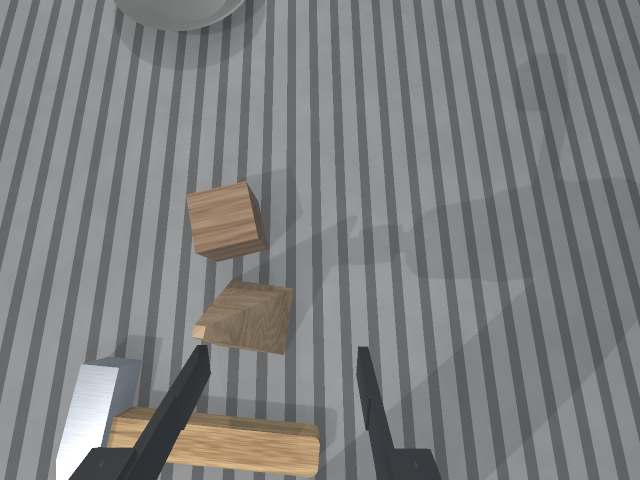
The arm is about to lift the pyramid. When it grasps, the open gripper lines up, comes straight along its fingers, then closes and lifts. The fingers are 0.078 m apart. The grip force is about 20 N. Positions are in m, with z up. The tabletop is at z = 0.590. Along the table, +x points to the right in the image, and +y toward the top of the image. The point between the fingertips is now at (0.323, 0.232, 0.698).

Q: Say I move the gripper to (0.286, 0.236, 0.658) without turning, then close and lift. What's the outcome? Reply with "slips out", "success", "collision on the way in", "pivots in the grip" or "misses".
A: success

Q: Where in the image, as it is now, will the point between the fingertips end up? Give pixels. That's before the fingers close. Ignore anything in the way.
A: (235, 340)

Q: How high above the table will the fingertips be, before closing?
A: 0.068 m

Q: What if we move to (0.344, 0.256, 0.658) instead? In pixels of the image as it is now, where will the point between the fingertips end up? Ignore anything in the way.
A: (321, 310)

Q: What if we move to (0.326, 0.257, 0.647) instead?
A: (297, 307)
